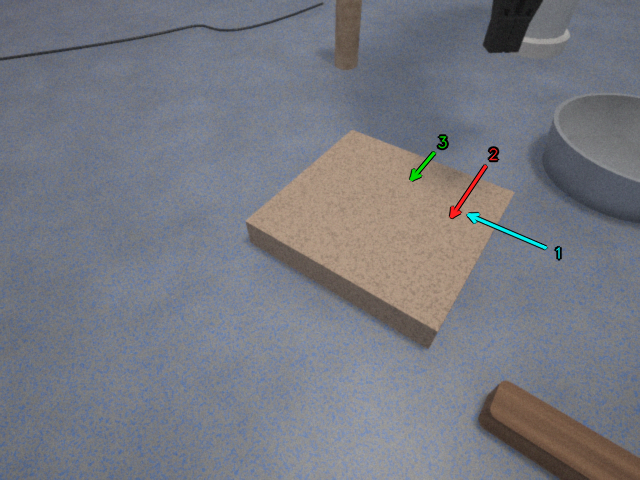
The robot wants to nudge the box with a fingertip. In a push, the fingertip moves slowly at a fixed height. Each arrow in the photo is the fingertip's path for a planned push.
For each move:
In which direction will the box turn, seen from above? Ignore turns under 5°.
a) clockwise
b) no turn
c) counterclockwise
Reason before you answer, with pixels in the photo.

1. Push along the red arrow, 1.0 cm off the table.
Center of mass: [382, 217]
Path: [485, 166] to [451, 216]
Looking along the push, its line passes 4.0 cm left of the center of mass.
Pushing on the left turns it clockwise.
Answer: a
